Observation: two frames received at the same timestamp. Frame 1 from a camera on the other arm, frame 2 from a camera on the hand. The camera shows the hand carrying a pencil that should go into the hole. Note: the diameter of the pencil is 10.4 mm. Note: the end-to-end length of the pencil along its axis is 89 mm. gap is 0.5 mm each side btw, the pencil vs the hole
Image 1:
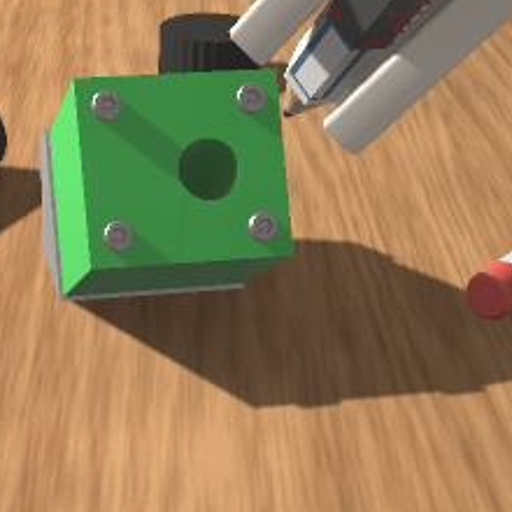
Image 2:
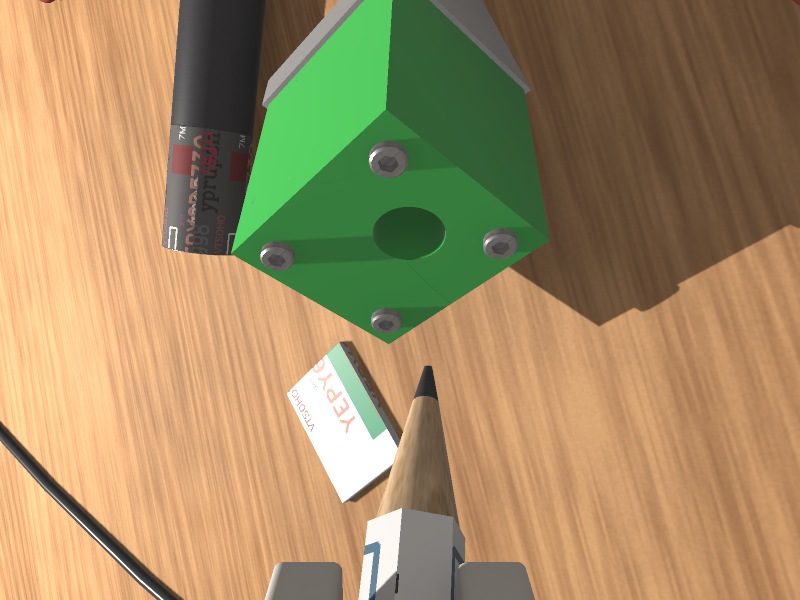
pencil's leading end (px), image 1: (286, 114)
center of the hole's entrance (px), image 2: (409, 234)
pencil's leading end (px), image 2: (428, 367)

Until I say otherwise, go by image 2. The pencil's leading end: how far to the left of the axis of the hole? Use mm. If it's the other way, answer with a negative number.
-3

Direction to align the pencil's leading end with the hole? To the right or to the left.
left
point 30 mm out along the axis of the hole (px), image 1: (250, 130)
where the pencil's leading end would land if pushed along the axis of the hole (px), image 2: (427, 205)
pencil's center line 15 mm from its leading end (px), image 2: (420, 480)
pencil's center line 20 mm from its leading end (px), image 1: (317, 75)

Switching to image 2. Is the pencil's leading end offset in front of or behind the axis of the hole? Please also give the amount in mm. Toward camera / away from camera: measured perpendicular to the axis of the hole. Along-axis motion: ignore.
6 mm in front

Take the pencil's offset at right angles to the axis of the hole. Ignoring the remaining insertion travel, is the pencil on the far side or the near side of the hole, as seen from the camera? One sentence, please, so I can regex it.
It is on the near side.

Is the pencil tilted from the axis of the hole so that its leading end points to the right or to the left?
right

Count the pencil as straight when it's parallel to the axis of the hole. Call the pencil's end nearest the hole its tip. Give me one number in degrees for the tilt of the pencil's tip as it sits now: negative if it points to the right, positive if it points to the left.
-4°
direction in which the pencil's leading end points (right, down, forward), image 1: [-0.11, 0.09, 0.99]
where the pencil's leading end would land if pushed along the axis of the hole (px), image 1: (241, 155)
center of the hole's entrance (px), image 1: (209, 169)
